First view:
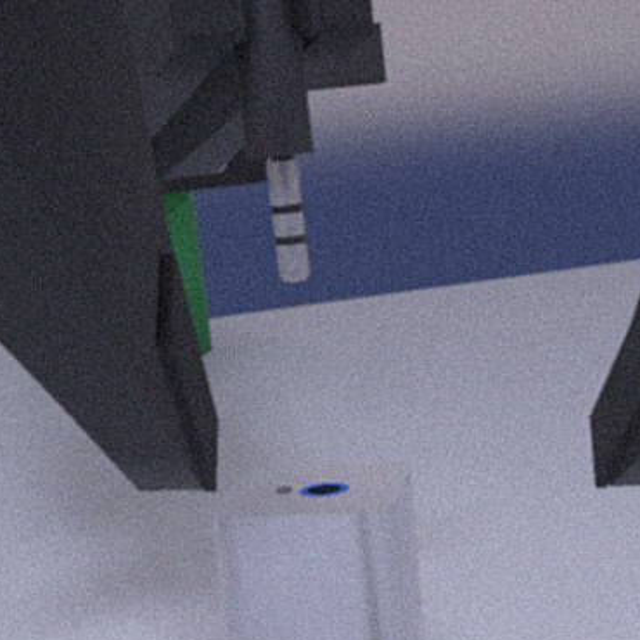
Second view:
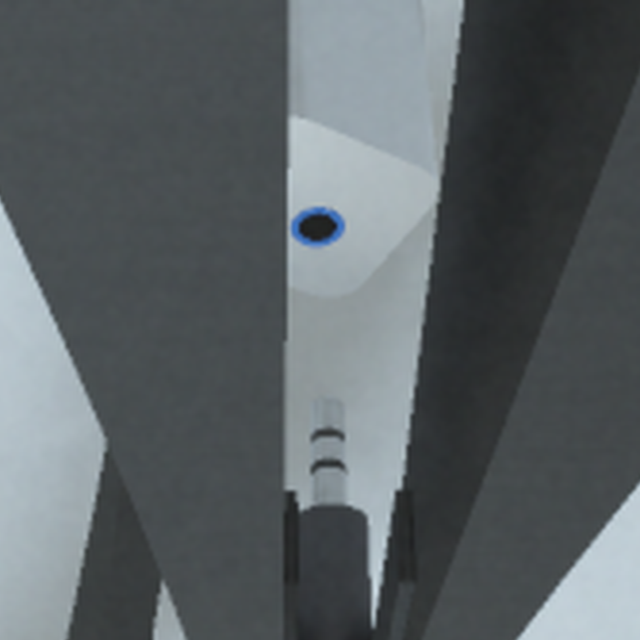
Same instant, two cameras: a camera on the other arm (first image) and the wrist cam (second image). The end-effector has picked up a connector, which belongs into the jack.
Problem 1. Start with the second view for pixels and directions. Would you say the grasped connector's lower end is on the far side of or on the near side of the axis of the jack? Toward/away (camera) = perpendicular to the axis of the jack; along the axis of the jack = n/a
near side
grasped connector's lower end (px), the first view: (295, 280)
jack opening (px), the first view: (324, 489)
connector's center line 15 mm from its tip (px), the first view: (279, 147)
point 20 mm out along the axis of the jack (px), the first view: (306, 323)
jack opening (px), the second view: (317, 227)
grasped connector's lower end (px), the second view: (326, 402)
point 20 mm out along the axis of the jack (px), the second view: (324, 380)
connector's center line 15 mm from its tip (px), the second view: (330, 532)
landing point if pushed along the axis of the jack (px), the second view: (318, 208)
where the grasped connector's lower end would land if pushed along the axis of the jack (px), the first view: (316, 484)

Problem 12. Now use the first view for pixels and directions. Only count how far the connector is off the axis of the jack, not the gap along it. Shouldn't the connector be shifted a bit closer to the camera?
Yes
